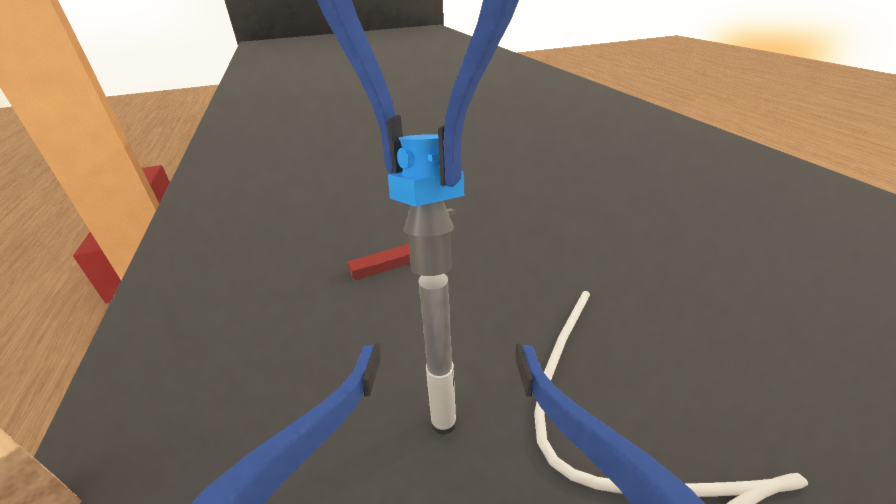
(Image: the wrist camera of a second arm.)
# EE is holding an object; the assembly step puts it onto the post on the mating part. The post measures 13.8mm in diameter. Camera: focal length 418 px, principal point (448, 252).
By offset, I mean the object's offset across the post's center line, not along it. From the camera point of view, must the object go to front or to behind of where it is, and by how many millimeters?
To behind, 2.0 mm
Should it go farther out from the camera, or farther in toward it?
Farther out from the camera, 2.0 mm.
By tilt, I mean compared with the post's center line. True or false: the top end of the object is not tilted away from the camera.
False
